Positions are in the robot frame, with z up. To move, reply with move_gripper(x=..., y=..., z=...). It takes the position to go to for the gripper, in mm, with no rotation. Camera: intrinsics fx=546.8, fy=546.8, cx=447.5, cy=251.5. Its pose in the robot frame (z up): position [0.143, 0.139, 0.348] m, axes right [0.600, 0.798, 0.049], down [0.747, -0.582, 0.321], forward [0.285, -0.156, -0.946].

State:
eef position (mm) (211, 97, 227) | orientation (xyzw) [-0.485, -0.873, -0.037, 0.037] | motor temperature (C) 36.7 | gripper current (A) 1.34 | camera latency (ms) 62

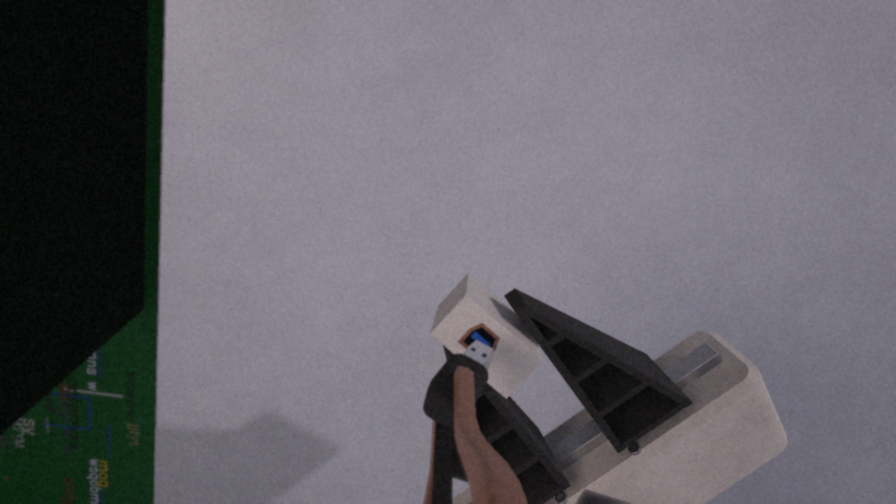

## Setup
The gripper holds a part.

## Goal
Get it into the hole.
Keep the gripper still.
move_gripper(x=211, y=97, z=227)

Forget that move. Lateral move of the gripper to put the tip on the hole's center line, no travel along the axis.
move_gripper(x=211, y=97, z=227)

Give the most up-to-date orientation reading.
[-0.485, -0.873, -0.037, 0.037]
